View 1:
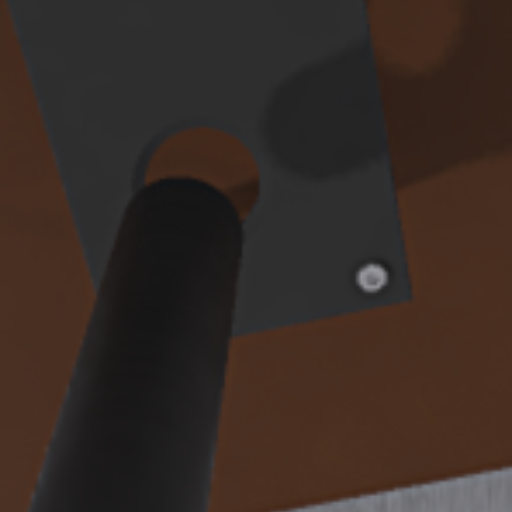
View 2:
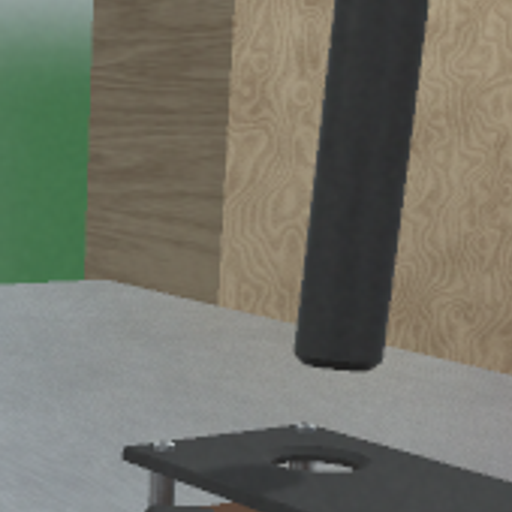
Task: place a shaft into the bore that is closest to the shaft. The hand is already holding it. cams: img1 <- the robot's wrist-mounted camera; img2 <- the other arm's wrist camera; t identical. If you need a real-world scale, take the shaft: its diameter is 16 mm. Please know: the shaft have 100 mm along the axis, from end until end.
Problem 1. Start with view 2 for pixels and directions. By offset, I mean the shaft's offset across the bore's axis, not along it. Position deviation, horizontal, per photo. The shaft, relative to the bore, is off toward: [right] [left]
Right

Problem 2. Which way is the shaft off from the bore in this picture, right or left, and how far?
Right, 2.4 mm

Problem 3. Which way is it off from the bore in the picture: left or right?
Right

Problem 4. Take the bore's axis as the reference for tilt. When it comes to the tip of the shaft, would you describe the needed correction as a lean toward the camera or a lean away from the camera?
Away

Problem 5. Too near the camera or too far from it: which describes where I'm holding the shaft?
Too far from it.

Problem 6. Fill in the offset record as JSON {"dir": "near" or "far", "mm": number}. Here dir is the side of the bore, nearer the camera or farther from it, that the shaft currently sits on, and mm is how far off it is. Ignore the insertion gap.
{"dir": "far", "mm": 1.0}

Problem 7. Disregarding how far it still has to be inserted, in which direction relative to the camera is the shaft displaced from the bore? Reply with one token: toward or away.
away

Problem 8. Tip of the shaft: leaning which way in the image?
Left

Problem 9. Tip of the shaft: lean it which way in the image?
Right
